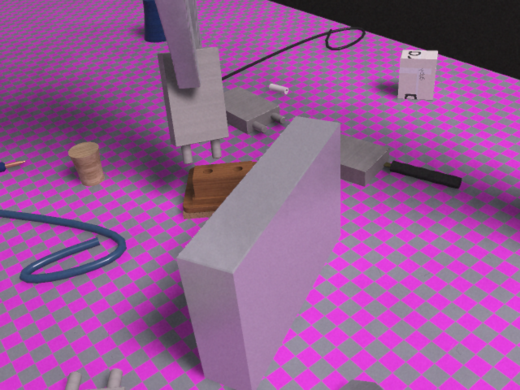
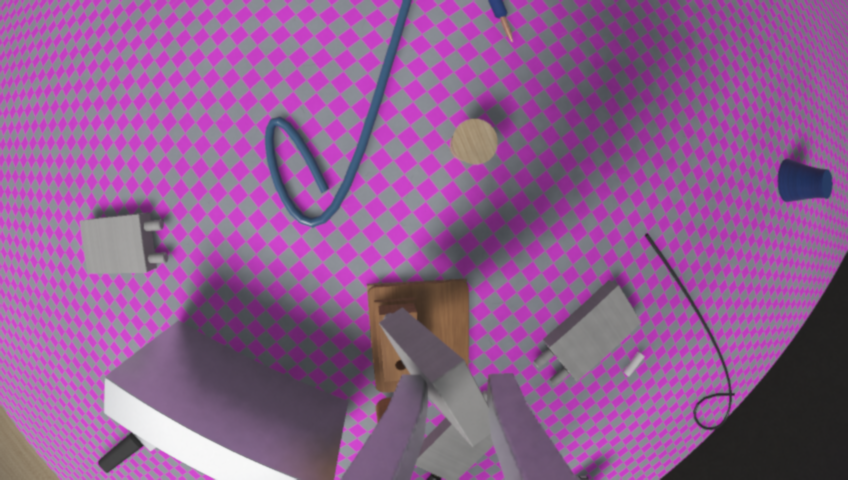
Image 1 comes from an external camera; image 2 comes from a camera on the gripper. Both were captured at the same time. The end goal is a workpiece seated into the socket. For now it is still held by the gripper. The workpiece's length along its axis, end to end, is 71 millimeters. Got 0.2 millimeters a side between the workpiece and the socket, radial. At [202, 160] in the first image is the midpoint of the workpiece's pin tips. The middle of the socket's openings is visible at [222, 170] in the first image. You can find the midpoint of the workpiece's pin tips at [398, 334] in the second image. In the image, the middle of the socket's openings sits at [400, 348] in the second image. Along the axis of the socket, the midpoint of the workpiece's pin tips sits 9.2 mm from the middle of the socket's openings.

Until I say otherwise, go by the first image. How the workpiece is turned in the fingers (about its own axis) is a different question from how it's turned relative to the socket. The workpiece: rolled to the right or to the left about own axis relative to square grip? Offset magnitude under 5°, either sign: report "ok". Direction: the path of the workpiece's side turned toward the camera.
right
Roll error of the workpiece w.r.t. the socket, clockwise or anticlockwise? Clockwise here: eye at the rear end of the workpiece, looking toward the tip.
anticlockwise
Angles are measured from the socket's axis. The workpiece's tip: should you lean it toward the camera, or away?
away
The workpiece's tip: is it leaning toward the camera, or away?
toward
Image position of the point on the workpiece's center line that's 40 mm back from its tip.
[194, 100]
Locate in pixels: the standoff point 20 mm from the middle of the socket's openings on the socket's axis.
[219, 143]
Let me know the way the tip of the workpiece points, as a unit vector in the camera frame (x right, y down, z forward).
[0.10, 0.95, 0.30]
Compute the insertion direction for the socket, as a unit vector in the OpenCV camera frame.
[0.09, 0.84, 0.53]
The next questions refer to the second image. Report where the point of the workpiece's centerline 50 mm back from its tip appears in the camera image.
[442, 380]
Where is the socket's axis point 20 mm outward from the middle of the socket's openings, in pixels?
[403, 366]
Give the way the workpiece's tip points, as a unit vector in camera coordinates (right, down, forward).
[-0.38, -0.12, 0.91]
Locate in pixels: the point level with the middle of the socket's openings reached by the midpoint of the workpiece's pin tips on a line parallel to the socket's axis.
[397, 327]
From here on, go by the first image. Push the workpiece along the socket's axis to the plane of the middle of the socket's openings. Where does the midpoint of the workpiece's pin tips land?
[204, 172]
